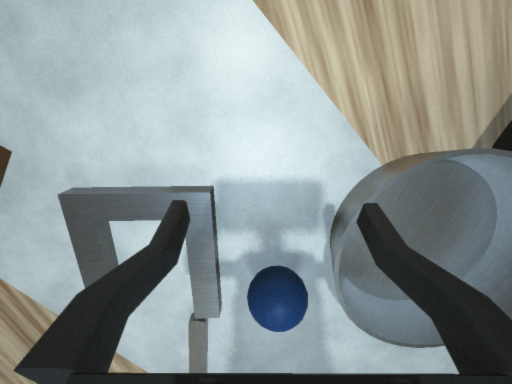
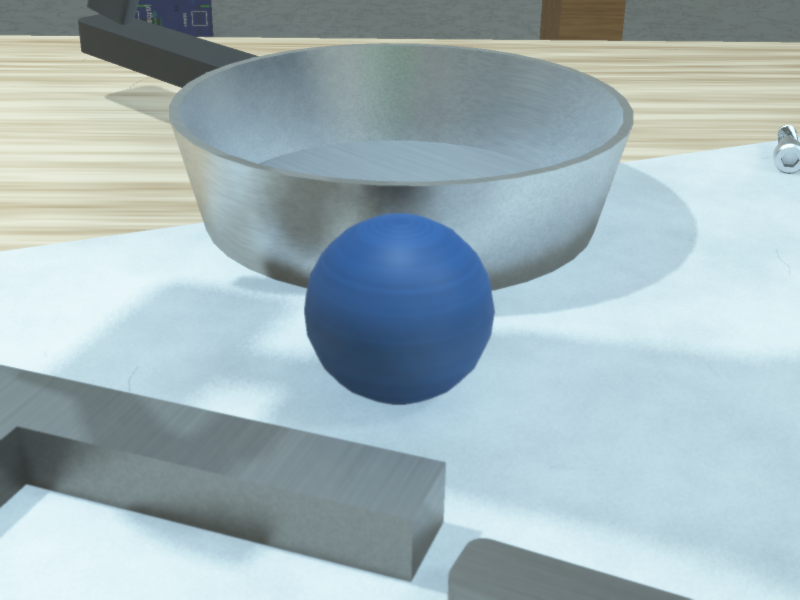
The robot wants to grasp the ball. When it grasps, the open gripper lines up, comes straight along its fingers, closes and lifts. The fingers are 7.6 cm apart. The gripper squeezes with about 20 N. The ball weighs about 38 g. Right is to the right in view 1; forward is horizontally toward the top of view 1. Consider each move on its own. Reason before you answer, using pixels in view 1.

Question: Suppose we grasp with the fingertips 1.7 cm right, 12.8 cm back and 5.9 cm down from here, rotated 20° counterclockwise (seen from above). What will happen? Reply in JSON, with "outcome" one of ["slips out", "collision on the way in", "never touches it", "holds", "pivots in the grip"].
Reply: Open fingertips: (243, 334) and (329, 311)
Their height above the table: 2.6 cm
Way in: clear.
The fingers overlap it by 0.6 cm from their tips.
They meet a corner or a slope.
That's too steep for friction to hold.
Answer: {"outcome": "slips out"}

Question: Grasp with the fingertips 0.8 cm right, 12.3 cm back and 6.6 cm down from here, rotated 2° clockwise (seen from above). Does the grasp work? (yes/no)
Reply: Open fingertips: (230, 310) and (317, 313)
Their height above the table: 1.9 cm
Way in: clear.
The fingers overlap it by 1.7 cm from their tips.
They meet a corner or a slope.
That's too steep for friction to hold.
Answer: no

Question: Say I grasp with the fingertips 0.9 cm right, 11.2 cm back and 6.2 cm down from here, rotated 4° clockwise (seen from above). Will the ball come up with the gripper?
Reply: Open fingertips: (230, 302) and (319, 308)
Their height above the table: 2.3 cm
Way in: clear.
The fingers overlap it by 2.2 cm from their tips.
Width at the pads: 4.7 cm
Once gripped, the pads press on it about 10° from head-on.
Weight: about 38 g
Center of mass: (277, 297)
The pads can hold that.
Answer: Yes.
